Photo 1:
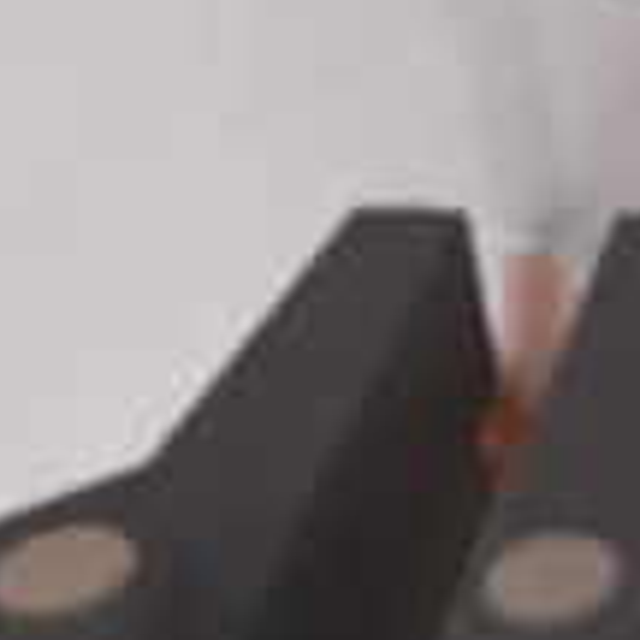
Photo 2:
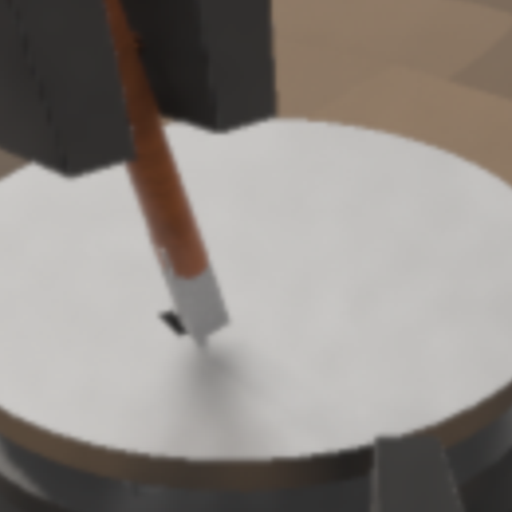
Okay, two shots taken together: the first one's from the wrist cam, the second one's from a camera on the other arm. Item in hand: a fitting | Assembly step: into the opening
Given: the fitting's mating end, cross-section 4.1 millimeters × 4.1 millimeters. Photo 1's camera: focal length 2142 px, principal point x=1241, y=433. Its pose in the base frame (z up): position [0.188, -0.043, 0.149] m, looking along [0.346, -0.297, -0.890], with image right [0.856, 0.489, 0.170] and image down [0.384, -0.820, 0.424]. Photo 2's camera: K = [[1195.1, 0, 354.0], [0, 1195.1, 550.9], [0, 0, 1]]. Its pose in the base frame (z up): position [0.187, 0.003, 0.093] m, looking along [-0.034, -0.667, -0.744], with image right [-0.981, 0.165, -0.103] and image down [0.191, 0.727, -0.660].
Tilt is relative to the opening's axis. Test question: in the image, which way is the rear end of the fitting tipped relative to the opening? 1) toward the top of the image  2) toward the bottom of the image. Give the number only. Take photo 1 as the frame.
1
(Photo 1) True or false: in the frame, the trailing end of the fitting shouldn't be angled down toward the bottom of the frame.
False
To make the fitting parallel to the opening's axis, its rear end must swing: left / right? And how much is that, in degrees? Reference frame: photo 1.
Left, 15.3 degrees
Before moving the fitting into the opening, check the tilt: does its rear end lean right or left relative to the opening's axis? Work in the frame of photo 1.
Right
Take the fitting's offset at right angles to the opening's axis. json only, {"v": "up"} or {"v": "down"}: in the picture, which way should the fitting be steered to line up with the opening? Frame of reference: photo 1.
{"v": "down"}
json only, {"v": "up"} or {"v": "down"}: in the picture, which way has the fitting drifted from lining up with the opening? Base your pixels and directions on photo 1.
{"v": "up"}
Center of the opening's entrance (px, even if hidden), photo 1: x=544, y=326
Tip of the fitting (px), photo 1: x=537, y=264
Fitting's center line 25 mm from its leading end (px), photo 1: x=536, y=400
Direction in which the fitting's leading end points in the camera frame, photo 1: [-0.29, -0.34, 0.89]
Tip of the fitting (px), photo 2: x=209, y=328
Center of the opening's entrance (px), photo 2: x=189, y=318
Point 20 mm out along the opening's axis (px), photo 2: x=171, y=127
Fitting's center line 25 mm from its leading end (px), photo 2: x=130, y=110
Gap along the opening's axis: 1.5 mm
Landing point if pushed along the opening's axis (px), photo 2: x=210, y=341
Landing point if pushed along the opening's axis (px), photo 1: x=544, y=256
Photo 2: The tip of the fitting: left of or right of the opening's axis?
Right
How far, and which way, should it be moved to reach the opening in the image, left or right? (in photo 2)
1.9 mm left
